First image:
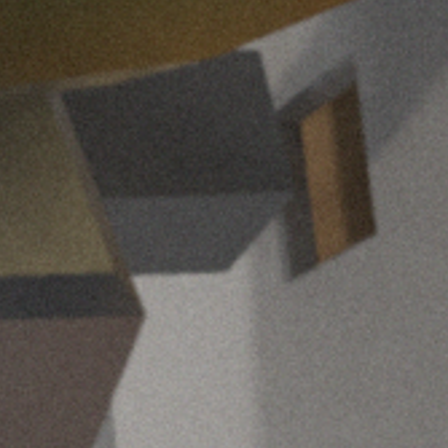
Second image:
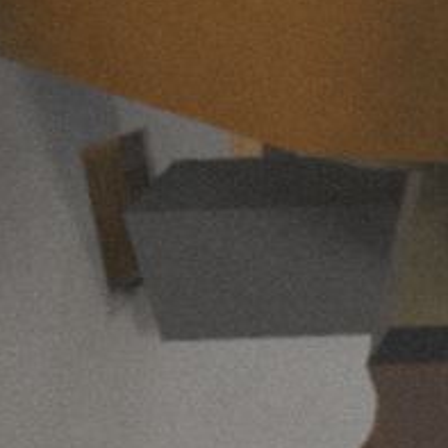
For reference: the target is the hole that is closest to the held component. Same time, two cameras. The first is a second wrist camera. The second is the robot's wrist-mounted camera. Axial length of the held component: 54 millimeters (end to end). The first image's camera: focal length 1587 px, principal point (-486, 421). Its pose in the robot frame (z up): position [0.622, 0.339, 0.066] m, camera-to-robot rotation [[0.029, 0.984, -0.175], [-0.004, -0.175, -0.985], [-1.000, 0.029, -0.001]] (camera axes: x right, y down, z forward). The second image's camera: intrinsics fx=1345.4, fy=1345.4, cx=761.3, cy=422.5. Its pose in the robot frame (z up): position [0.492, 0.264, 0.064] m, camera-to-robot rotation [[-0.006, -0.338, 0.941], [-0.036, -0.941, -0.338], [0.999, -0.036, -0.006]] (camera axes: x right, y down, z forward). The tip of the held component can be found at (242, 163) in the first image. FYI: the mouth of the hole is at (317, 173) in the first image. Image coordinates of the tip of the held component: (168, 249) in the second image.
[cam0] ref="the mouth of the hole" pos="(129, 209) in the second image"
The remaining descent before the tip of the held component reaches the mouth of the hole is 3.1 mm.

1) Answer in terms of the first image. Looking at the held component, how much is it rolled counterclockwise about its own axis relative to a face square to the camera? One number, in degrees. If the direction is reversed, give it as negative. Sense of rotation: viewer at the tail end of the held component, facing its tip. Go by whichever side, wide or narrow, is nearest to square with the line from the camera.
30.7
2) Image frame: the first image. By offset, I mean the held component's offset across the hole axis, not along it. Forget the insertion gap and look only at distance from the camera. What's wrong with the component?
Too far from the camera.
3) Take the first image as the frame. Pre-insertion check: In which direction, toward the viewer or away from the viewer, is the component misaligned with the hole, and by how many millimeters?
Away from the viewer, 3.1 mm
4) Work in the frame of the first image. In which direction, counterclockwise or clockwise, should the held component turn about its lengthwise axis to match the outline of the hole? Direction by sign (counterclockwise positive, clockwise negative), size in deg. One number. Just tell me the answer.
-12.3
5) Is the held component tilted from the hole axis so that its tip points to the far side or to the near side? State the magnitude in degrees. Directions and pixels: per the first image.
near side, 0.1 degrees
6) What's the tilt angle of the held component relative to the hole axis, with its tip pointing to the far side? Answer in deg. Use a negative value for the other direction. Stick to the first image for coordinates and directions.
-0.1
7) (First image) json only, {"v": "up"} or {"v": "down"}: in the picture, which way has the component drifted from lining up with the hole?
{"v": "up"}
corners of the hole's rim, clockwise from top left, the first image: (267, 122), (350, 58), (373, 231), (286, 279)
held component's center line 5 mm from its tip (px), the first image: (163, 166)
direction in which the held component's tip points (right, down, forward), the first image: [1.00, -0.03, 0.00]
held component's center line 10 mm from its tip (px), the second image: (303, 244)
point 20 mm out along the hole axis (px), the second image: (398, 199)
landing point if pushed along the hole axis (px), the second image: (126, 250)
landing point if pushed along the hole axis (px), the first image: (292, 162)
